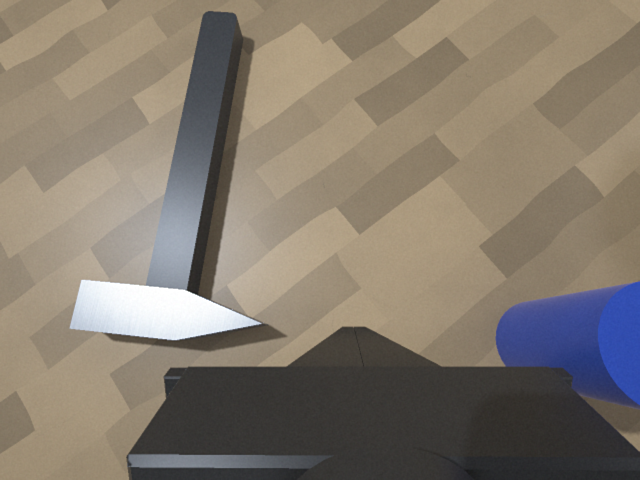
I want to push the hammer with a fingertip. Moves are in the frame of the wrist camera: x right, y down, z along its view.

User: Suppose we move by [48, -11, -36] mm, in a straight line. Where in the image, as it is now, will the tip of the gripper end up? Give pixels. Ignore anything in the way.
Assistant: [503, 326]

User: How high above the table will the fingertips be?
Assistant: 49 mm

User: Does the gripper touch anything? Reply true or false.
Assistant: true

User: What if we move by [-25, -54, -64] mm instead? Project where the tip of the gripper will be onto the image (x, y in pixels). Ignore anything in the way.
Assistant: [280, 188]
